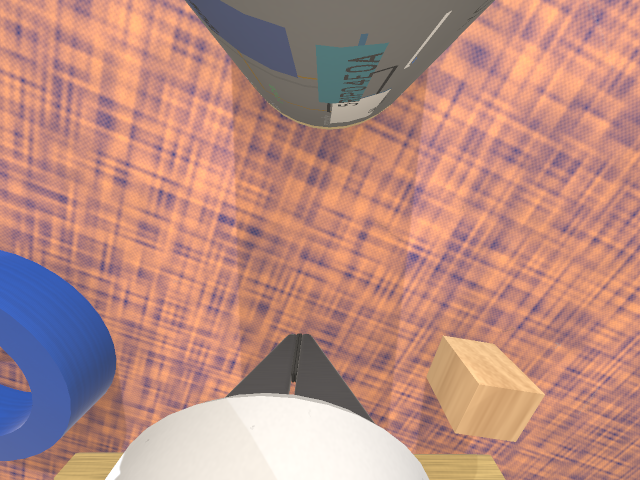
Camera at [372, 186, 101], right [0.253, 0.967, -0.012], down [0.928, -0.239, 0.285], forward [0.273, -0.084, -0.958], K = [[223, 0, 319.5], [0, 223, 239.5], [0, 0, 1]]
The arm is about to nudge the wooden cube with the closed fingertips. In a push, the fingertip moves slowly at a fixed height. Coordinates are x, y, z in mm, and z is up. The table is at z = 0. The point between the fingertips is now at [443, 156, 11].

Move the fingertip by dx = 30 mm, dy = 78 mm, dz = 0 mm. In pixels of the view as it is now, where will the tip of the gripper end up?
[470, 354]

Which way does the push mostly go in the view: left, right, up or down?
right

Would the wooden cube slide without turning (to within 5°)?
No.

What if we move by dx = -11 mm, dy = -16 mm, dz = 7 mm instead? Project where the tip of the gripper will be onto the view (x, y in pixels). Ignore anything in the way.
[256, 336]

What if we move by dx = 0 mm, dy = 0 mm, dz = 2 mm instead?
[299, 339]
